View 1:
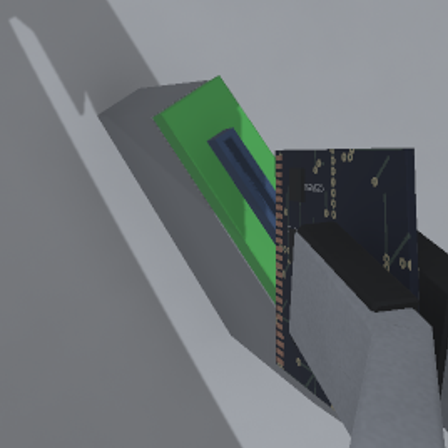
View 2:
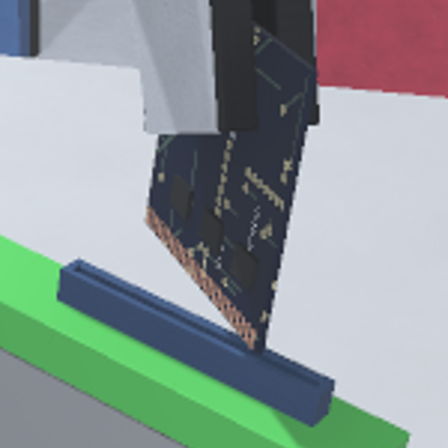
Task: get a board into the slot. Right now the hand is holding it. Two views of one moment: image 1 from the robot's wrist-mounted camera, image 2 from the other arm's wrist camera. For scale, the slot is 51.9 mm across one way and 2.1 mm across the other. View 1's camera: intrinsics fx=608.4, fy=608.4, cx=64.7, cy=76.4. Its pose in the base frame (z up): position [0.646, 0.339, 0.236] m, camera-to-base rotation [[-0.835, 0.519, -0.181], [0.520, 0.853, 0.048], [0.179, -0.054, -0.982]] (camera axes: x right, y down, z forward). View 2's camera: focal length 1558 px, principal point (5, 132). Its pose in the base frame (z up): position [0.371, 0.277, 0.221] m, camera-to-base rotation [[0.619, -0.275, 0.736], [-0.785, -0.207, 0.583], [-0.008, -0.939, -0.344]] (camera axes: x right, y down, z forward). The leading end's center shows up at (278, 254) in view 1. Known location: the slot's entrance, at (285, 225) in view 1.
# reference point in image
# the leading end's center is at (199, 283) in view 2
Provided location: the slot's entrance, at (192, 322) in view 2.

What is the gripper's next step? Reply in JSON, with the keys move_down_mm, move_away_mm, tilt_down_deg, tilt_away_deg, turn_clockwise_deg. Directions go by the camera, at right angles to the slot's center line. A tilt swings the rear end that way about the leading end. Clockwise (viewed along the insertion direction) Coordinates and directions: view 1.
{"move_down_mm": -7.5, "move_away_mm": 2.7, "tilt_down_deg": -3, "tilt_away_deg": 1, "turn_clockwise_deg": -35}

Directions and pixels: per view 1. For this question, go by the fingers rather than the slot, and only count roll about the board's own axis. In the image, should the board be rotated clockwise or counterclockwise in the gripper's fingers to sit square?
counterclockwise

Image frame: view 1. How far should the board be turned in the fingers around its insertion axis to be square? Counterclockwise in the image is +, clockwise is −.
8°
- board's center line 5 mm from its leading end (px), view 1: (287, 258)
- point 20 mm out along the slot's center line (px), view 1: (326, 230)
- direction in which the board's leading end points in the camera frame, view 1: [-0.08, 0.13, 0.99]
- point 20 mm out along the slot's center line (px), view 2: (209, 226)
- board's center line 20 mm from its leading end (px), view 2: (216, 185)
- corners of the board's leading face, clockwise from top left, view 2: (145, 223), (153, 223), (261, 352), (253, 353)
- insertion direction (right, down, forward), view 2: [-0.10, 0.90, 0.42]
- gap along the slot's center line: 3.7 mm
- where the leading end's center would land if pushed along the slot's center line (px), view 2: (196, 300)
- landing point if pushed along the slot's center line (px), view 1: (272, 253)

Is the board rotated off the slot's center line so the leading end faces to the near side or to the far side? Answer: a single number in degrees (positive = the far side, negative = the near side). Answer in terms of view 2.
-3

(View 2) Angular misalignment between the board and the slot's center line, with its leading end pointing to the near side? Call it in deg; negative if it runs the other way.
3
